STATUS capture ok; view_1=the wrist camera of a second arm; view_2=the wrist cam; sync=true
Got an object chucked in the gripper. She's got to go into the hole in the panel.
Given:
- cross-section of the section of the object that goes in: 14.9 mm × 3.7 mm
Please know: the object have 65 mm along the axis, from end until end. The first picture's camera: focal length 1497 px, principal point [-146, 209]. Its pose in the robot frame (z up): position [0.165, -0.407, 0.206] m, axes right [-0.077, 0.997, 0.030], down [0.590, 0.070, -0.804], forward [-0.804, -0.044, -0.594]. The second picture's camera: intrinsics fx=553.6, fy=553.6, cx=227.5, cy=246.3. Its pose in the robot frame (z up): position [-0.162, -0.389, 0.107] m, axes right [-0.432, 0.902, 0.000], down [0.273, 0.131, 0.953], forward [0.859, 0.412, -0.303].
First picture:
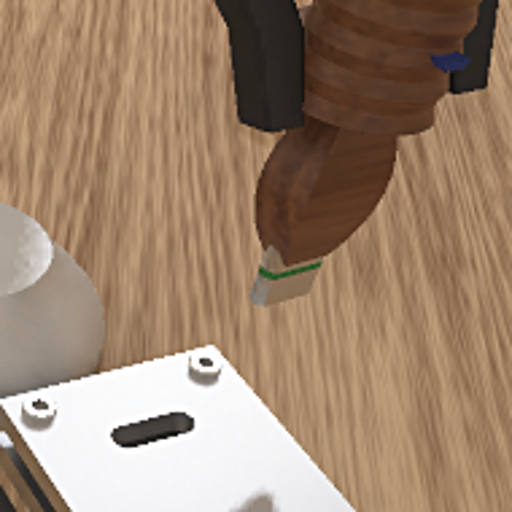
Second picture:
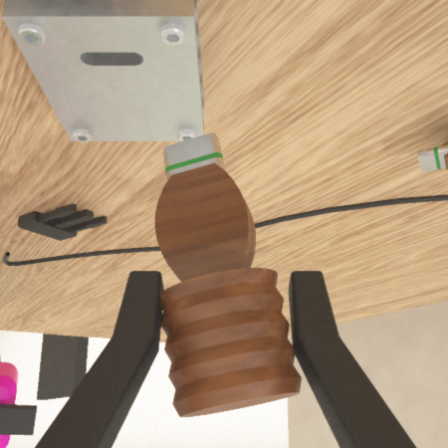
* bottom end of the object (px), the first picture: [279, 294]
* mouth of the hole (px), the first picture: [153, 429]
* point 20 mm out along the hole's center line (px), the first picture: [170, 347]
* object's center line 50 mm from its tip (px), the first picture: [381, 38]
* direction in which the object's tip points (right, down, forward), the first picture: [-0.19, 0.85, 0.49]
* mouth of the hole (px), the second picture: [112, 59]
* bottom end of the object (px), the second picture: [189, 142]
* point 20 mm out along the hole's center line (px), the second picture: [107, 124]
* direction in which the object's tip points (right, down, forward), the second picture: [-0.19, -0.92, 0.34]
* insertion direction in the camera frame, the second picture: [0.00, -0.95, 0.30]
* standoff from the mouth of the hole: 25.5 mm
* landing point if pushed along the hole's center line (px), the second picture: [191, 57]
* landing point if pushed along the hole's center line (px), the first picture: [252, 400]

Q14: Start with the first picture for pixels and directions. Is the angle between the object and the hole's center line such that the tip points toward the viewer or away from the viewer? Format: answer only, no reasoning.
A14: toward

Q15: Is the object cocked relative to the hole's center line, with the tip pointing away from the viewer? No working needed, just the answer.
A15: no

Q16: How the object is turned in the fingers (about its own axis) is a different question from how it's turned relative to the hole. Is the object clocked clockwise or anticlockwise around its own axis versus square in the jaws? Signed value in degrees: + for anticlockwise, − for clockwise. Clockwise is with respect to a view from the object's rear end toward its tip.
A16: 13

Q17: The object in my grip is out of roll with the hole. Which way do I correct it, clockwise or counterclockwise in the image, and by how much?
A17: Clockwise, by 13°.

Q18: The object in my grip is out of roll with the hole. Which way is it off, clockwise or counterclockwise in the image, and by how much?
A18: Counterclockwise, by 13°.

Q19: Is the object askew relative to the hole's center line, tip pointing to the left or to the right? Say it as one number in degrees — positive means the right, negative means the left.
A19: -6

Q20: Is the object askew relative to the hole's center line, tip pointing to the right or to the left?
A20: left

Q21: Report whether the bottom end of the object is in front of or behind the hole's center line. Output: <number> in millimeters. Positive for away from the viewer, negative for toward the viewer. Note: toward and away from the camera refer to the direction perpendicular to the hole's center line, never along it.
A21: 14.4

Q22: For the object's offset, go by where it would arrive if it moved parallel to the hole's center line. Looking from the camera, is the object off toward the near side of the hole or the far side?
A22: Far side
